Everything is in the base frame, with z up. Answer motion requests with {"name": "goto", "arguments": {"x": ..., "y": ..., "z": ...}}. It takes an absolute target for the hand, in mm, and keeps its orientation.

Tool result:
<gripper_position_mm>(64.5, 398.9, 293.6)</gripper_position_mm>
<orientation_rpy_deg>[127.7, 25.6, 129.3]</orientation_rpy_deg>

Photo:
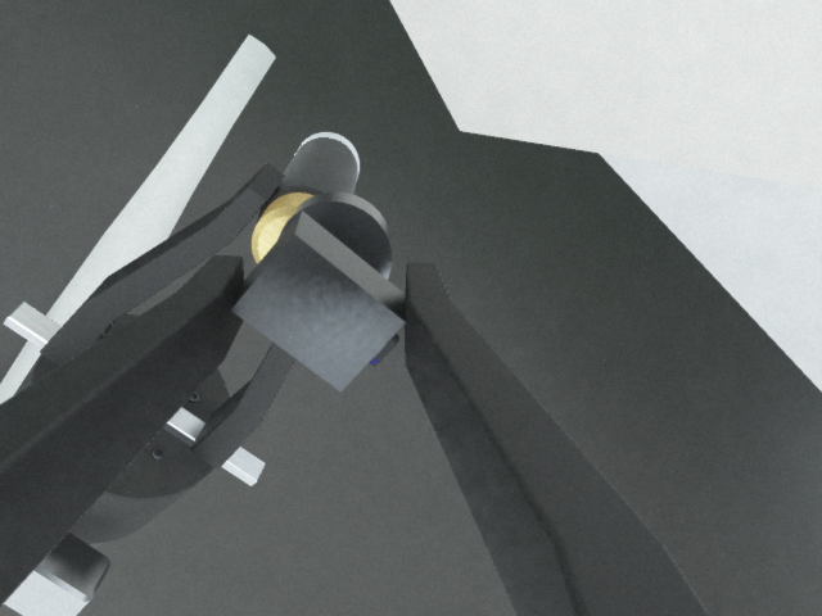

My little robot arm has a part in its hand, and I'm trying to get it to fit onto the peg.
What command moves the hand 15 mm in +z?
{"name": "goto", "arguments": {"x": 64.5, "y": 398.9, "z": 308.6}}
